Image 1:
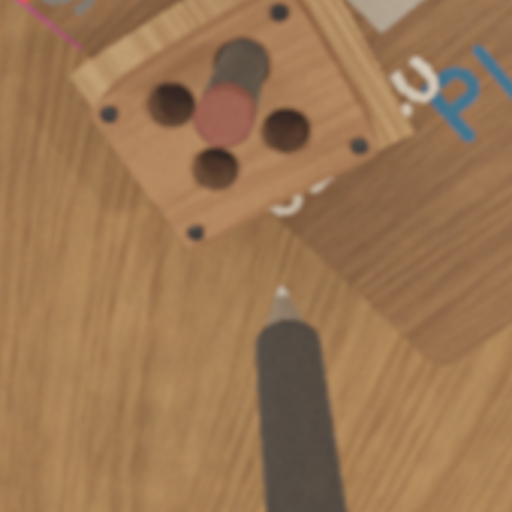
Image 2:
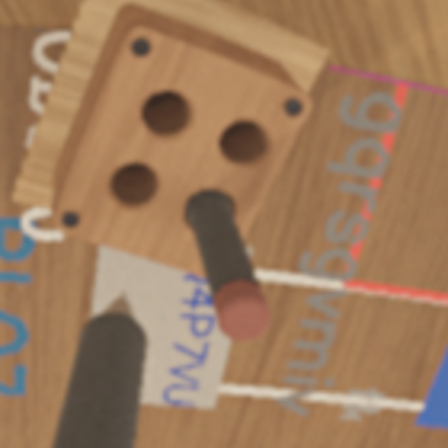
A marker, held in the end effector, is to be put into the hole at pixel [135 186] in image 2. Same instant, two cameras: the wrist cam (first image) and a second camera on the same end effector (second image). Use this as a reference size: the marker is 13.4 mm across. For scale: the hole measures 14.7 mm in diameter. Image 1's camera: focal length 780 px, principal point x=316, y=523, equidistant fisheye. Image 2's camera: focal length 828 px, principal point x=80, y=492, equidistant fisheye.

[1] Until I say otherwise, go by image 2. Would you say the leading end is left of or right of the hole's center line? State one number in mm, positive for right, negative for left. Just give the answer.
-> -6.8

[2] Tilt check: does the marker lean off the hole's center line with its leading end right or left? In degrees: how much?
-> 8 degrees right

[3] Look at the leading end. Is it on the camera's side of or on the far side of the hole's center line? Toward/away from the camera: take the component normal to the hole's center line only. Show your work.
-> Image 2: leading end at x=122, y=294, hole at x=135, y=186
Image 1: leading end at x=281, y=289, hole at x=285, y=131
Let g be the gap along the axis, d the offset away from image 2's camera, and s the offset to the right in image 2
s ≈ -6.8 mm
In image 2 it looks 22.3 mm out along the axis: 0.41 g + 0.91 d + 0.03 s = 22.3
In image 1 it looks 34.2 mm out along the axis: 0.29 g - 0.84 d - 0.45 s = 34.2
Solving: g = 77.7 mm, d = -10.3 mm
=> Camera's side

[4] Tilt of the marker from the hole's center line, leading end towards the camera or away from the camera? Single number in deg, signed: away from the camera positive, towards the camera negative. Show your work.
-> If it were straight, the marker would be seen about 32° from end-on
It's seen about 29° from end-on
Its rear end leans 32 - 29 = 3° towards the camera, so its leading end points away from the camera
=> +3

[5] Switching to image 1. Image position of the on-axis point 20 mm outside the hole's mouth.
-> x=284, y=152

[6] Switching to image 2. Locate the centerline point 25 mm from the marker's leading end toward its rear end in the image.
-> x=110, y=357

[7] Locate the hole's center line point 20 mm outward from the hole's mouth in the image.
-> x=140, y=215

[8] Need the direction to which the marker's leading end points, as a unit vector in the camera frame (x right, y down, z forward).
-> [0.13, -0.67, 0.73]

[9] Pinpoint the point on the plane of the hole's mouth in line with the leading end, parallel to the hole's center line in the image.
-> x=107, y=157

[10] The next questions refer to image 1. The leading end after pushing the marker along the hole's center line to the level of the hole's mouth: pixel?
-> x=287, y=170

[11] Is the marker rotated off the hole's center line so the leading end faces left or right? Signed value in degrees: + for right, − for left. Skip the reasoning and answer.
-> -5

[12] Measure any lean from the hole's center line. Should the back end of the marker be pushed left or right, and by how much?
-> Left, 5°
